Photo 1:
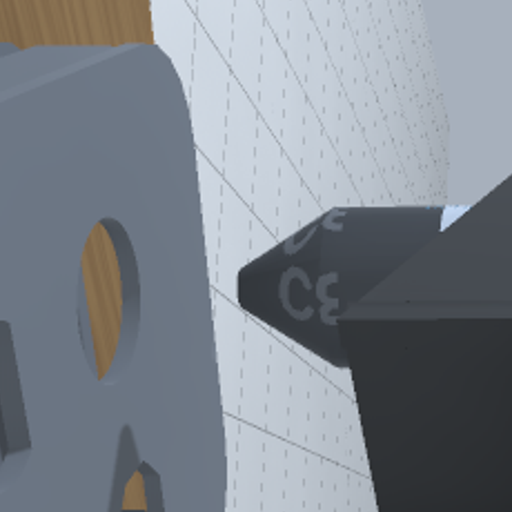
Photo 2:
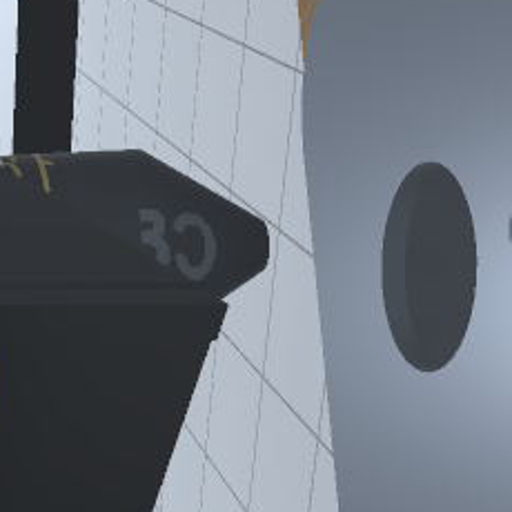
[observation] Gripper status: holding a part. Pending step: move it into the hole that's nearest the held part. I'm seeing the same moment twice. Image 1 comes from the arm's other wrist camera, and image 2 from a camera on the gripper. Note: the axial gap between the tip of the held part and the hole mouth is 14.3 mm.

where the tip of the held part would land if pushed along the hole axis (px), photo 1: [118, 286]
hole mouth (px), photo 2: [425, 267]
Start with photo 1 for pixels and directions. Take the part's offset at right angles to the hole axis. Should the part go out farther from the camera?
No
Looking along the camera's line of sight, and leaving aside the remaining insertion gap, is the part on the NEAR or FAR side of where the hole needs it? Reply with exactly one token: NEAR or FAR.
FAR
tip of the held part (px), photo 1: [242, 288]
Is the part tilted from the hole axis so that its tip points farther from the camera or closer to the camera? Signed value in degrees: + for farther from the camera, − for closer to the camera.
2
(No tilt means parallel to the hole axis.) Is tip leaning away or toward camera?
away
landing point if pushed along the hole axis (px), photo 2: [418, 241]
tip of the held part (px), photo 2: [261, 245]
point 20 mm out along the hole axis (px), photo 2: [204, 272]
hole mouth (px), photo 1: [110, 301]
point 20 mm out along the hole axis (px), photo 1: [287, 304]
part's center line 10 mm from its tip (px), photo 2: [151, 250]
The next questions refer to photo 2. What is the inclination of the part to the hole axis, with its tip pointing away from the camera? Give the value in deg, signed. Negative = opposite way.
-1
